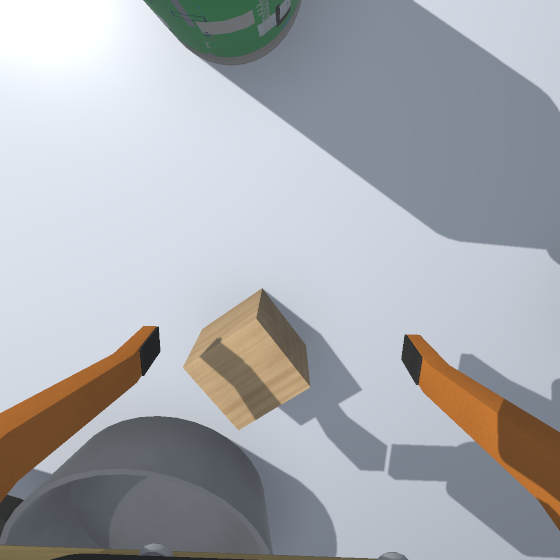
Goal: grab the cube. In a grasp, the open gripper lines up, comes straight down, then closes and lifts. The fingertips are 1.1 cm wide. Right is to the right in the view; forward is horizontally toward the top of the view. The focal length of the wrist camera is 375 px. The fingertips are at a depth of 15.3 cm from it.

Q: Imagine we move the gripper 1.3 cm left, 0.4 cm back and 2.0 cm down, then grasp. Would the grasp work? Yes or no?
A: No

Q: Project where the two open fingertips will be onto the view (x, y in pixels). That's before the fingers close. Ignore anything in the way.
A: (145, 327) and (359, 334)

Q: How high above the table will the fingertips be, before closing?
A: 4.7 cm
